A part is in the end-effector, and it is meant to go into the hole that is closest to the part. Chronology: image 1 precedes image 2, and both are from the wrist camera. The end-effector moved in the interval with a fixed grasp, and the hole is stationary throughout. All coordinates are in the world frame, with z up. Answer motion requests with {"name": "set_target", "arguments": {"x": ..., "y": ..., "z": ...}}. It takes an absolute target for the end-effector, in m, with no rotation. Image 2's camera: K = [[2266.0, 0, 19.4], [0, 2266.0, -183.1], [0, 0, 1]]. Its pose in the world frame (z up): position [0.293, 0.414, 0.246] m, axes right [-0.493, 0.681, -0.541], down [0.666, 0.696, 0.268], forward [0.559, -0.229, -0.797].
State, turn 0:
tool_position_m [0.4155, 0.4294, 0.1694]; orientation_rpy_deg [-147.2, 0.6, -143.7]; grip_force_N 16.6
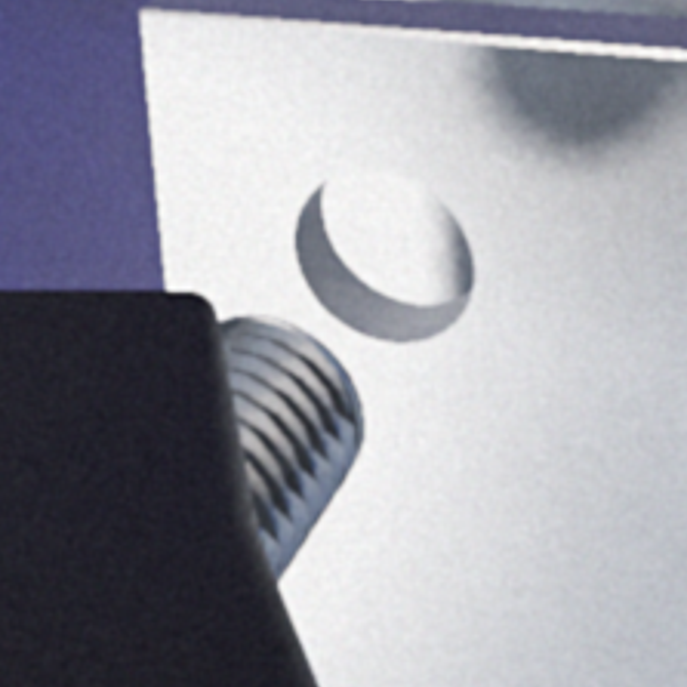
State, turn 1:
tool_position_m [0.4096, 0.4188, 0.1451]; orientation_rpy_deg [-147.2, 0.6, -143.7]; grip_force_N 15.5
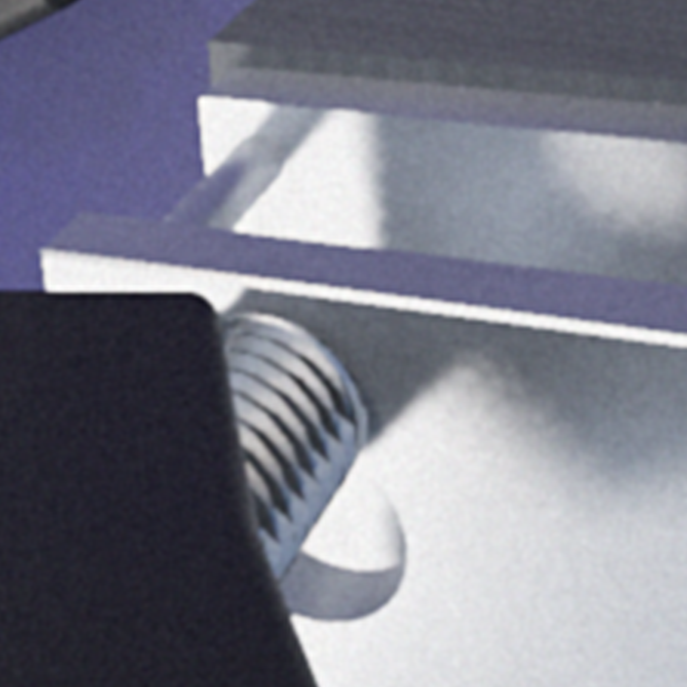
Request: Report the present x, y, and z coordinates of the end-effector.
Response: [0.4096, 0.4188, 0.1451]
